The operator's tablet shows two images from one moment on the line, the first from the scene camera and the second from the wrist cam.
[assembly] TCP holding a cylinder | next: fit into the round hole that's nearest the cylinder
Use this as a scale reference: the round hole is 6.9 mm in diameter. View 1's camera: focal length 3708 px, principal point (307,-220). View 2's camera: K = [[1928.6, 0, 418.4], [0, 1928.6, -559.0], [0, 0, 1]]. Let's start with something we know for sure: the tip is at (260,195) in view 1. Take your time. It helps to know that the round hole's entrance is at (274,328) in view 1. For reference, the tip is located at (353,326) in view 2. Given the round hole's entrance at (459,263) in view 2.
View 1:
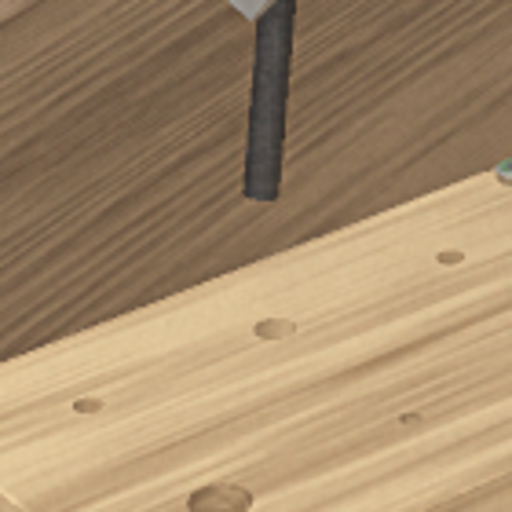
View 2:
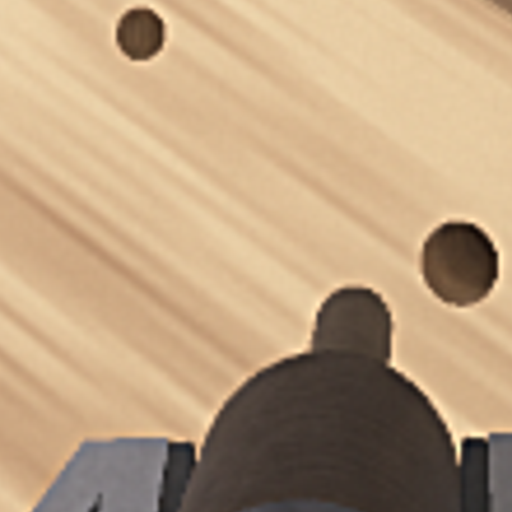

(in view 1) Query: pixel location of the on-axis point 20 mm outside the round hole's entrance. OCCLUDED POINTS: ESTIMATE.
(268,216)
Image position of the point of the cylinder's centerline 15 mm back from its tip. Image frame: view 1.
(268,101)
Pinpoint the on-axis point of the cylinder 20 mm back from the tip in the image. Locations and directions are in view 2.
(340,413)
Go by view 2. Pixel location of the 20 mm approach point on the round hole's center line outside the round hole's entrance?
(403,313)
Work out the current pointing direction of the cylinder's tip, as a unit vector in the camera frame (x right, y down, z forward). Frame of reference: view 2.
[0.01, 0.17, 0.98]
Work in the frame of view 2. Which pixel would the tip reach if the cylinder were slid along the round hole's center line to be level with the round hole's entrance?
(430,262)
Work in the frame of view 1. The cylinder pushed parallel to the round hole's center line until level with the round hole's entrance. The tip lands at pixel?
(268,336)
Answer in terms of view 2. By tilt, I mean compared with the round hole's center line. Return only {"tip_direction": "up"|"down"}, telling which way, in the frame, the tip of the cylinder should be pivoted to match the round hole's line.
{"tip_direction": "down"}
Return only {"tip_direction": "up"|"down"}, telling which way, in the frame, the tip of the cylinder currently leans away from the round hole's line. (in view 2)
{"tip_direction": "up"}
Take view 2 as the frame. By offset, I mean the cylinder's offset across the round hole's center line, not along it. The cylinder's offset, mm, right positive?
-2.5 mm
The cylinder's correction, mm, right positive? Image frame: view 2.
2.5 mm
